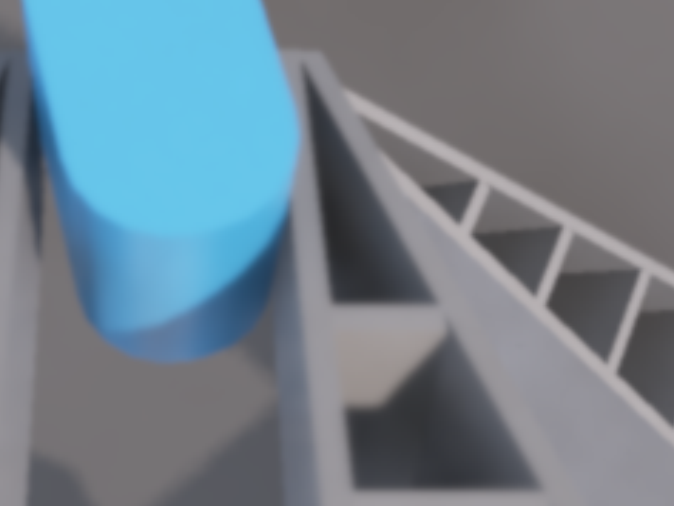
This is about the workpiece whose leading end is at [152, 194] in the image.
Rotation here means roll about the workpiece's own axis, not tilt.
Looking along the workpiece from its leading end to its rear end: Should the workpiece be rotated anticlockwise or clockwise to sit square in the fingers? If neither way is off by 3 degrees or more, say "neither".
anticlockwise
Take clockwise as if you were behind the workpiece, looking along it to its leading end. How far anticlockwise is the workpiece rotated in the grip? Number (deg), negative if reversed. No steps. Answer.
13
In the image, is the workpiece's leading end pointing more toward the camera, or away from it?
away
